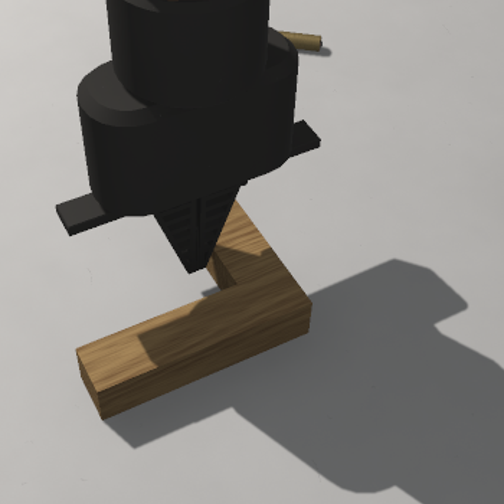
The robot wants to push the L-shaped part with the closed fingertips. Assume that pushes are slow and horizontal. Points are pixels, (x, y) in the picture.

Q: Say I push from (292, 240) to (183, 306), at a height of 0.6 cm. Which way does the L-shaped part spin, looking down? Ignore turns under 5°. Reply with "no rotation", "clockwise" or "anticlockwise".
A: no rotation
